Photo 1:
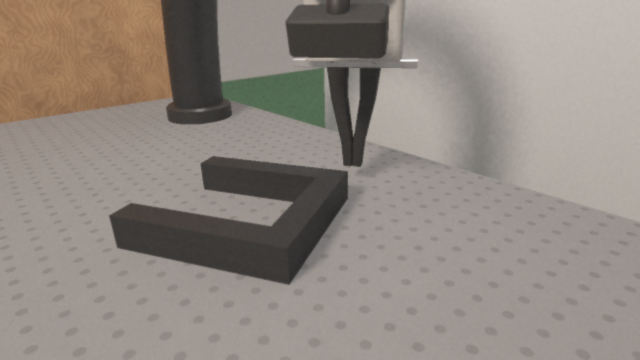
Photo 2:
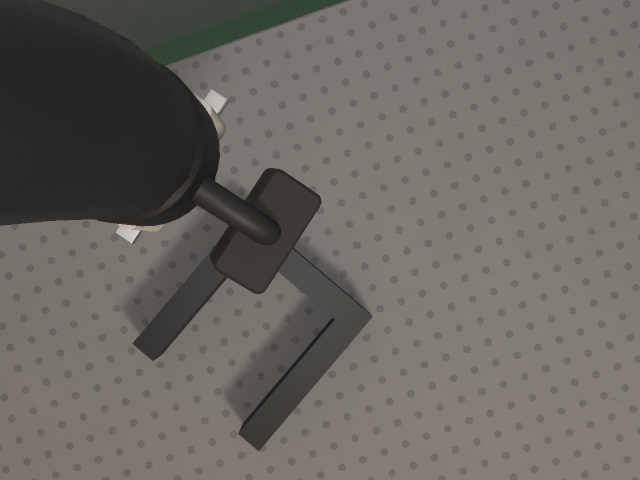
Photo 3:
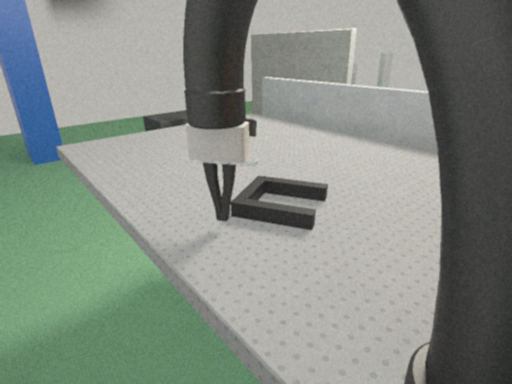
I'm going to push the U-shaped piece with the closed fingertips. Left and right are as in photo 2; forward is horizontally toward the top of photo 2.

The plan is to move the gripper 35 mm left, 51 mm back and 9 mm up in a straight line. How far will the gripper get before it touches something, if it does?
All the way
